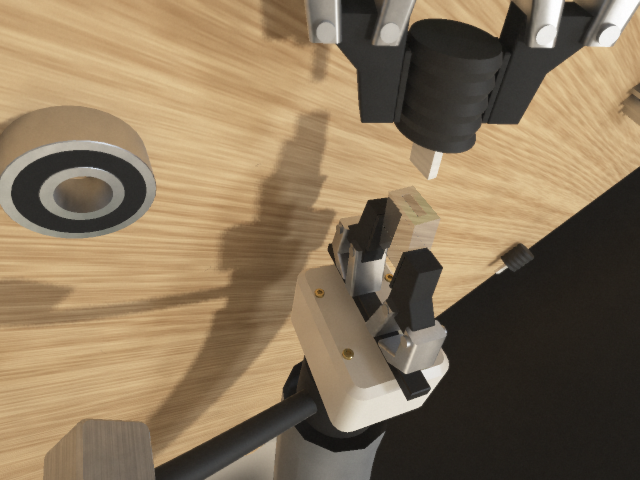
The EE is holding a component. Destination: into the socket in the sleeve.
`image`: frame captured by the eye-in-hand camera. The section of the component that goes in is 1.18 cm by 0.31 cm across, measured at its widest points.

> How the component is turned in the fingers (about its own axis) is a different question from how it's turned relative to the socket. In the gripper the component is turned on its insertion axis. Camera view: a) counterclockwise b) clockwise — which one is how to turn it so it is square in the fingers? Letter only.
b
